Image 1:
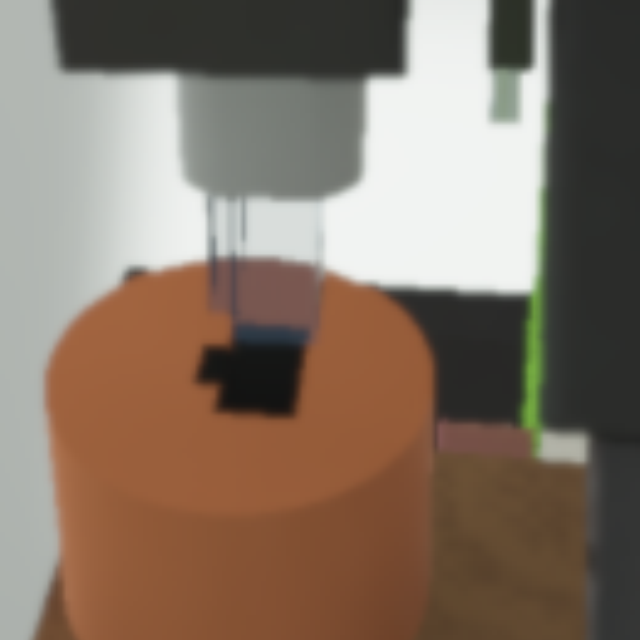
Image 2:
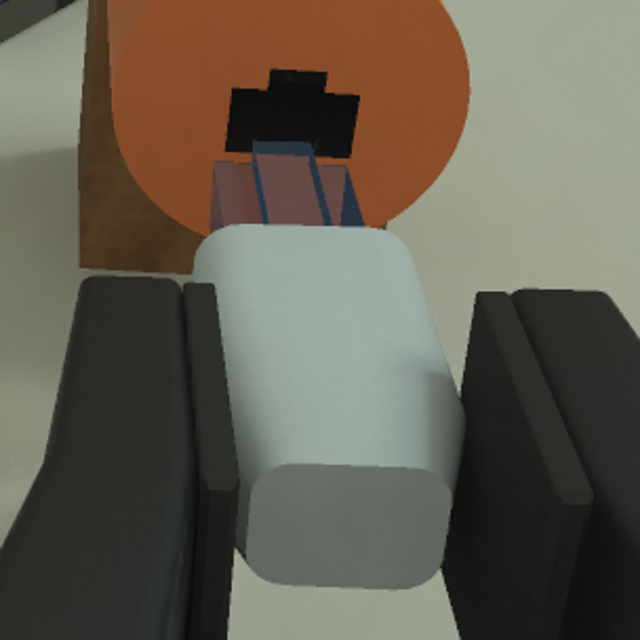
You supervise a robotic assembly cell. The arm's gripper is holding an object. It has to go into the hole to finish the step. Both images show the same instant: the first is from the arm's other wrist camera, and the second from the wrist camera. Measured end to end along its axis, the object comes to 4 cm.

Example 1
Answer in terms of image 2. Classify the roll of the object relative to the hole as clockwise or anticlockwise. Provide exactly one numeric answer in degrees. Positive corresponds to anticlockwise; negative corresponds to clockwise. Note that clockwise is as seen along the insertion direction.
3

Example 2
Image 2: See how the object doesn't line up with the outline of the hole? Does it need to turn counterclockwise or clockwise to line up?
clockwise

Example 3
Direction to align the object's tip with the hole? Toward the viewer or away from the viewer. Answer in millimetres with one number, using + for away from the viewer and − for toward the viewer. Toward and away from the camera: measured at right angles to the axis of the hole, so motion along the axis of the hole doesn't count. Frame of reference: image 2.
-1

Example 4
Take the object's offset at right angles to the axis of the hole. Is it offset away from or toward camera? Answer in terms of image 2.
Away

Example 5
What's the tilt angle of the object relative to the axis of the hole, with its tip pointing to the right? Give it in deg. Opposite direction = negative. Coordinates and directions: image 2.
1

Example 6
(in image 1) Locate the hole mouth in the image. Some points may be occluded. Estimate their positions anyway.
(263, 368)

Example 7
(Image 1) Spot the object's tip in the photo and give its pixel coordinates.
(281, 298)

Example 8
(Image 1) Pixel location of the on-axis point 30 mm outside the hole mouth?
(253, 60)

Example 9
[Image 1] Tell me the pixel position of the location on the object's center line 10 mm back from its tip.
(278, 195)

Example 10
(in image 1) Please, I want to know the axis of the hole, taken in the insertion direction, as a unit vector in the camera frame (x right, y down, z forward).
[0.04, 0.91, 0.42]

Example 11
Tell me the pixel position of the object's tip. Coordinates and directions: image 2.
(276, 193)

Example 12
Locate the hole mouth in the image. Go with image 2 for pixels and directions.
(291, 123)

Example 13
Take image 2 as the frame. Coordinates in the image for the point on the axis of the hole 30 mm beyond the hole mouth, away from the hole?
(344, 320)

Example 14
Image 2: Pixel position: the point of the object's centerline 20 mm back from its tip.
(306, 334)

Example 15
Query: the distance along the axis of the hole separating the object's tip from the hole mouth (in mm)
9 mm

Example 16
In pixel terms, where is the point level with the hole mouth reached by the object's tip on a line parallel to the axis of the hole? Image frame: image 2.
(264, 140)

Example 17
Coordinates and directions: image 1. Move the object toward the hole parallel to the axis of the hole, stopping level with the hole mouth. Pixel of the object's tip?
(283, 388)
